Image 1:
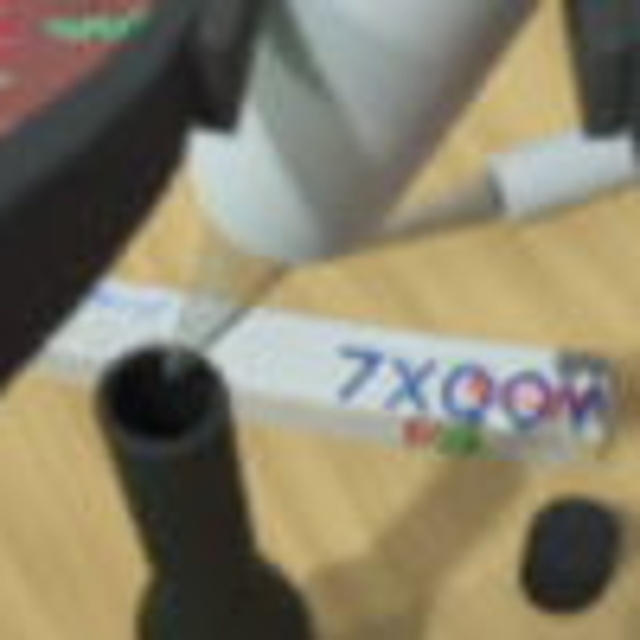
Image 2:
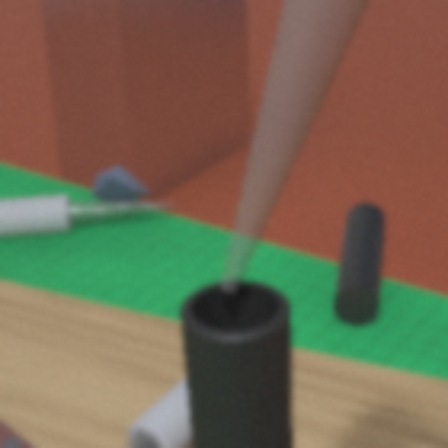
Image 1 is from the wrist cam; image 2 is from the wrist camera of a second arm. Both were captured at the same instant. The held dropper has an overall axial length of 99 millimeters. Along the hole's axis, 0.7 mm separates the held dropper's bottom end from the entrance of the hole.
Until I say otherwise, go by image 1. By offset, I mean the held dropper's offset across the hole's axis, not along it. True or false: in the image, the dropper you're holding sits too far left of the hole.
False
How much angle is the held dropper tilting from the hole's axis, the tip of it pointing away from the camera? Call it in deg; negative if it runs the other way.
13
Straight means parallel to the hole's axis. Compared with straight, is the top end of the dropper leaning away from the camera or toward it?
Toward
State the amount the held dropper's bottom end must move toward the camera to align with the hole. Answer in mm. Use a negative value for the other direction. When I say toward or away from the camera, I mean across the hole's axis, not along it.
3
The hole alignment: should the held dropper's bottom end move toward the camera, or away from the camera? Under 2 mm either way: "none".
Toward
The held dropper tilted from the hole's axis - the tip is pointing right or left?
Left
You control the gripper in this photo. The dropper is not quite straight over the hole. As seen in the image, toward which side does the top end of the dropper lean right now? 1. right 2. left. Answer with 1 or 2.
1
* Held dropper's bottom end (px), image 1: [175, 368]
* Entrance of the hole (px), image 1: [160, 396]
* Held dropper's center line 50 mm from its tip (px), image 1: [288, 179]
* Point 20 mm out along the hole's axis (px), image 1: [138, 306]
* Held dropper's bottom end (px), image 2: [229, 288]
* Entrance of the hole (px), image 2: [235, 306]
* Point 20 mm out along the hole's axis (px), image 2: [228, 172]
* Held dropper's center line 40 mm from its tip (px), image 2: [320, 14]
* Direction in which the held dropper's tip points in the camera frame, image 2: [-0.30, 0.87, 0.40]
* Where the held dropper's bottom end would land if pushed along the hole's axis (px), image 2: [229, 292]
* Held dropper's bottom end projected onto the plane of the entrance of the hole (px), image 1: [175, 371]
